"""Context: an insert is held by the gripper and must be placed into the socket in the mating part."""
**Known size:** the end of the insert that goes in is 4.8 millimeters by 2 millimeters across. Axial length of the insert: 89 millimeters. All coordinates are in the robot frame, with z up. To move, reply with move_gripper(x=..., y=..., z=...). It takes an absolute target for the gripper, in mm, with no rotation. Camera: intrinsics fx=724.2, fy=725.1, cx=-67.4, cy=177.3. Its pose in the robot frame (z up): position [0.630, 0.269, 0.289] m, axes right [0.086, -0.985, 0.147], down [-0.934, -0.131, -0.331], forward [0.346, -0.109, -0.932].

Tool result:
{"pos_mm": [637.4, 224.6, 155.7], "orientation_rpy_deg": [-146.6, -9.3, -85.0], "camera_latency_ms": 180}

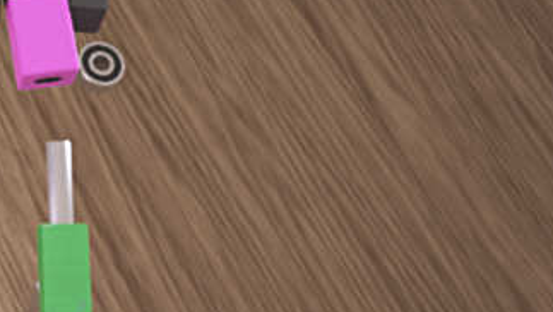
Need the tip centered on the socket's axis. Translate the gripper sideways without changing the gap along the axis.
move_gripper(x=637.0, y=225.4, z=158.5)

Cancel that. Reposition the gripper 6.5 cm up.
move_gripper(x=637.4, y=224.6, z=220.7)

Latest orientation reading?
[-146.6, -9.3, -85.0]
